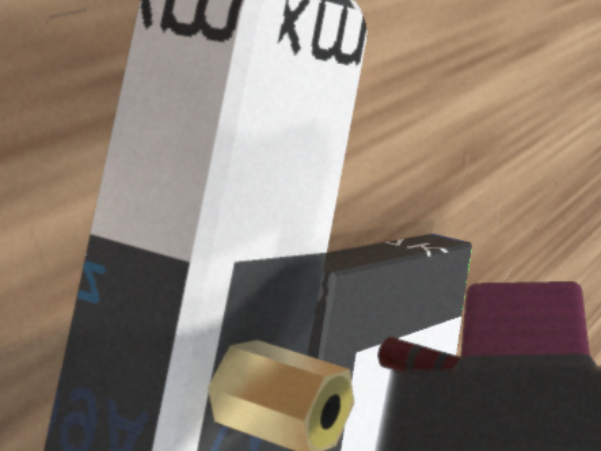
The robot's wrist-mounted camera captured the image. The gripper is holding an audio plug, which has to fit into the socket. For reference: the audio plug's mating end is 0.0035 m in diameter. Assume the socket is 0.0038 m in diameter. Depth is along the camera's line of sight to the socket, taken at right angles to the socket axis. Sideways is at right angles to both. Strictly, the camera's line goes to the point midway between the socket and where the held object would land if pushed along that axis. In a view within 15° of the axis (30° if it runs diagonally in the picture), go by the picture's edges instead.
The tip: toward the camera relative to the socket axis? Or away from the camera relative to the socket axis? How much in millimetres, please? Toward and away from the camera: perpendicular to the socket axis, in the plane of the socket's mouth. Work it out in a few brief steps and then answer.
Tip at [383, 350], socket at [330, 411]
Gap along the axis ≈ 1.9 mm
Pushed straight in, it lands at [369, 346]
Its miss has a component of 15.8 px away from the camera
Scale that way ≈ 4.43 px/mm
Offset = 15.8 / 4.43 = 3.6 mm
So: 3.6 mm away
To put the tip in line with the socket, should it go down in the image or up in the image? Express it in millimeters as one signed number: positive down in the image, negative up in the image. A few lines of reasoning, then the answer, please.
Tip at [383, 350], socket at [330, 411]
Gap along the axis ≈ 1.9 mm
Pushed straight in, it lands at [369, 346]
Its miss has a component of 73.9 px up in the image
Scale that way ≈ 9.55 px/mm
Offset = 73.9 / 9.55 = 7.7 mm
So: 7.7
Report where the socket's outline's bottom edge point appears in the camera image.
[324, 429]
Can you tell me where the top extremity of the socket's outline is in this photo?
[336, 394]
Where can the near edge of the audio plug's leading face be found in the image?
[378, 348]
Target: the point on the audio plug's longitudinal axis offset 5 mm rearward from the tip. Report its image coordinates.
[420, 361]
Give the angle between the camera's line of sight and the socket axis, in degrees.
59
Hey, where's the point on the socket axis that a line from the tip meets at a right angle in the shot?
[344, 416]
